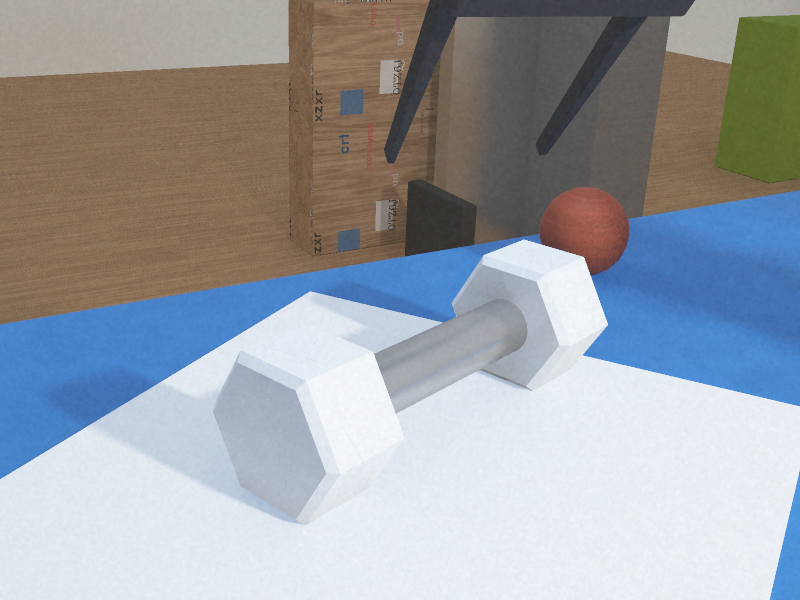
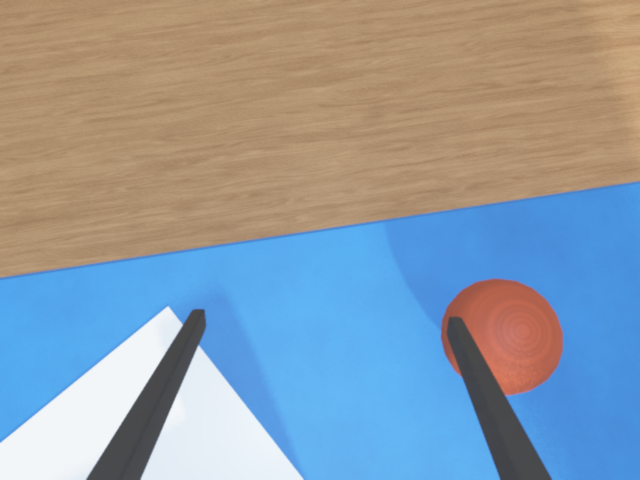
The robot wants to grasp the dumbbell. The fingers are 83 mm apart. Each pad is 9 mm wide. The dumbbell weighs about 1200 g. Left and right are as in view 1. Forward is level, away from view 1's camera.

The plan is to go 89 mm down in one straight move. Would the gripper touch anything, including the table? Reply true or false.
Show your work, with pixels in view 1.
Path of the gripper's tip: (466, 153) to (456, 309)
Height above the table: 74 mm to -15 mm
After 73 mm, a finger hits the table at (384, 295).
Answer: true
